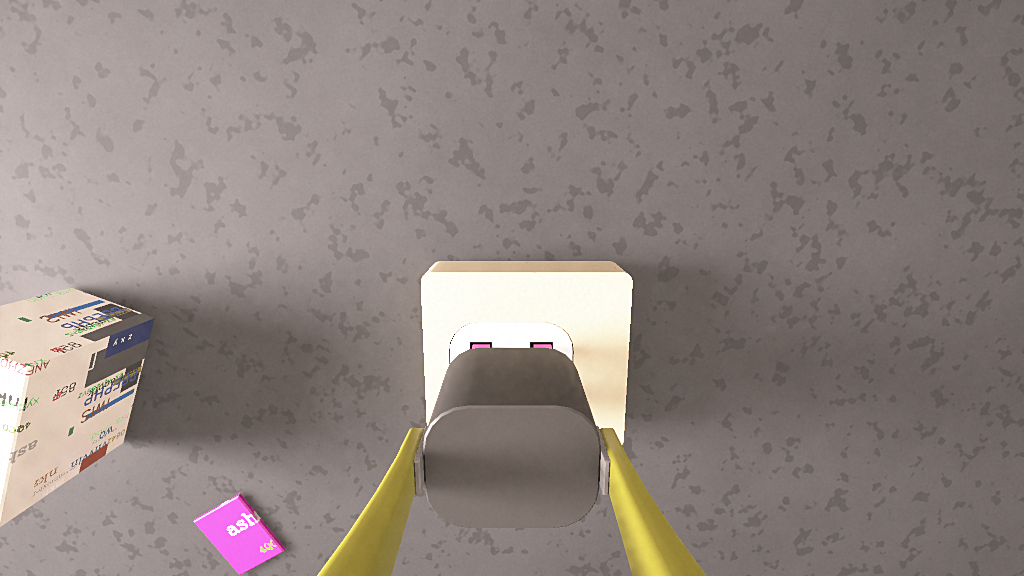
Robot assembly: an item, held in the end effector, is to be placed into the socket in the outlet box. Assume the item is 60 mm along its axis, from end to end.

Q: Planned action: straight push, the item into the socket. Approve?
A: Yes. It's lined up and straight, so slide it straight in.
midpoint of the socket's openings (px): (511, 374)
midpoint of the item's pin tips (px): (511, 373)
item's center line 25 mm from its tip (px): (511, 404)
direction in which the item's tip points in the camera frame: [0.00, -0.22, 0.97]
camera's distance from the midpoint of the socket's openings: 18.2 cm
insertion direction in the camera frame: [0.00, -0.22, 0.97]
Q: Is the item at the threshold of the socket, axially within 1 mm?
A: yes
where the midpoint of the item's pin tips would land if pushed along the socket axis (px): (511, 373)
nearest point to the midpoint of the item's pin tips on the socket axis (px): (511, 374)
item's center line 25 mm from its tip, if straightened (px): (511, 404)
